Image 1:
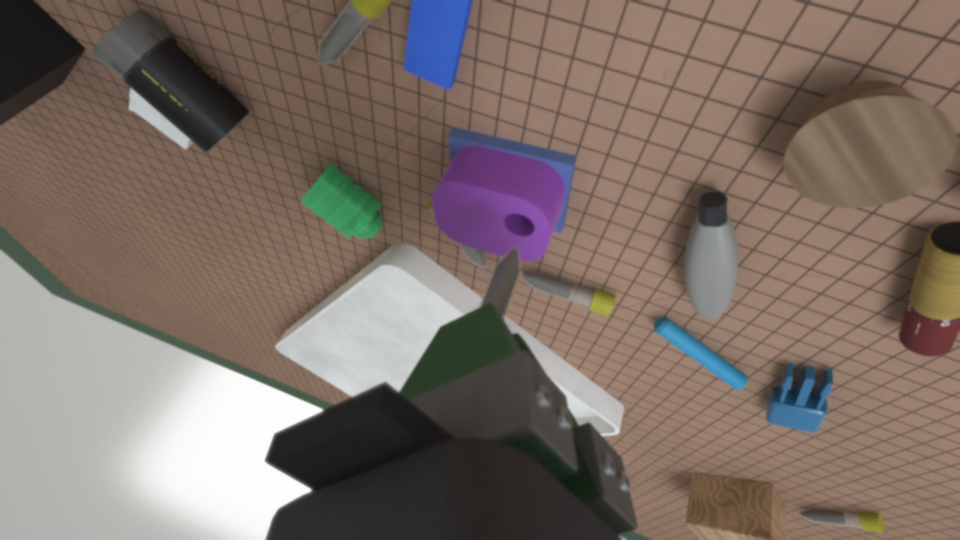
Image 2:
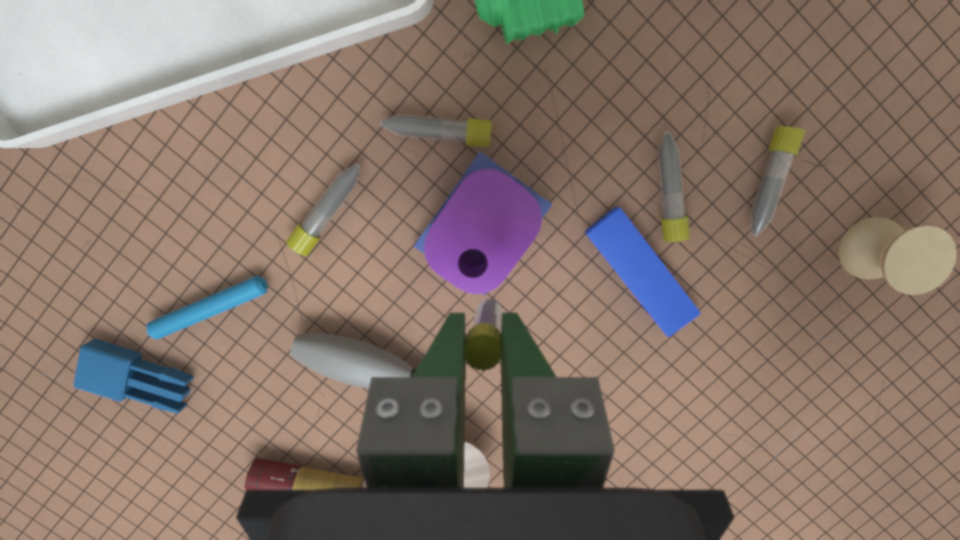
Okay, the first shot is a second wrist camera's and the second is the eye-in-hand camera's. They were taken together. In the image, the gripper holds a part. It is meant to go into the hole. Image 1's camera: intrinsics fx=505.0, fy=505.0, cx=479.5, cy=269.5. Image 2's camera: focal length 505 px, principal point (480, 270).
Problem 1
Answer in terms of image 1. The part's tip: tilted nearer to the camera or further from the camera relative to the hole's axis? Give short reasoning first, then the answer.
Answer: Tip at (515, 248)
10 mm back along its center line: (506, 274)
If it were straight, that would be at (505, 273)
The difference has a component of 1.1 px further from the camera
At about 1.89 px/mm, that's 1.1 / 1.89 = 0.6 mm
Its tail end leans asin(0.6 / 10) = 3° that way, so its tip points nearer to the camera
=> Nearer
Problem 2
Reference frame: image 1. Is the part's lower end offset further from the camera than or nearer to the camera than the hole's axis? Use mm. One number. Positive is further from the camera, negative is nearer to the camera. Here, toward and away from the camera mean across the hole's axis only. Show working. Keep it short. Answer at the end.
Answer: Image 1: tip at (515, 248), hole at (519, 225)
Image 2: tip at (489, 304), hole at (472, 263)
Let g be the gap along the axis, d the offset away from image 1's camera, and s the offset to the right in image 1
s ≈ 2.2 mm
In image 1 it looks 7.1 mm out along the axis: 0.76 g + 0.64 d - 0.01 s = 7.1
In image 2 it looks 13.6 mm out along the axis: 0.22 g - 0.68 d + 0.69 s = 13.6
Solving: g = 19.1 mm, d = -11.6 mm
=> -11.6
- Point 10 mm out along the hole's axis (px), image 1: (509, 245)
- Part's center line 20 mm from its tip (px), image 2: (487, 323)
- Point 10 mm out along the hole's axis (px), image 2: (472, 269)
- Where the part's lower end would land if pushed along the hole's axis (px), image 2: (489, 289)
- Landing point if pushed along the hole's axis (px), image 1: (534, 207)
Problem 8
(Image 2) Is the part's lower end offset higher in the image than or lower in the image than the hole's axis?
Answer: Lower
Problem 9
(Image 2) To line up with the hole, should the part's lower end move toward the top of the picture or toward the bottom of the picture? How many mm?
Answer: 10.0 mm up
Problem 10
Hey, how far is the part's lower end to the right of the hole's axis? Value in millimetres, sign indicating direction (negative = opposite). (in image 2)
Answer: 6.1
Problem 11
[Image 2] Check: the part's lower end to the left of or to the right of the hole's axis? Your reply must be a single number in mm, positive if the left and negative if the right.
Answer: -6.1
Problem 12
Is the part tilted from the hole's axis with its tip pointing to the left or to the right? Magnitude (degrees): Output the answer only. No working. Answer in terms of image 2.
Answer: 4° right
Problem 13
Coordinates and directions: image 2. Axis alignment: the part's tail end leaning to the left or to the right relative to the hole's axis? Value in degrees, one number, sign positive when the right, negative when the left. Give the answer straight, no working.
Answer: -4
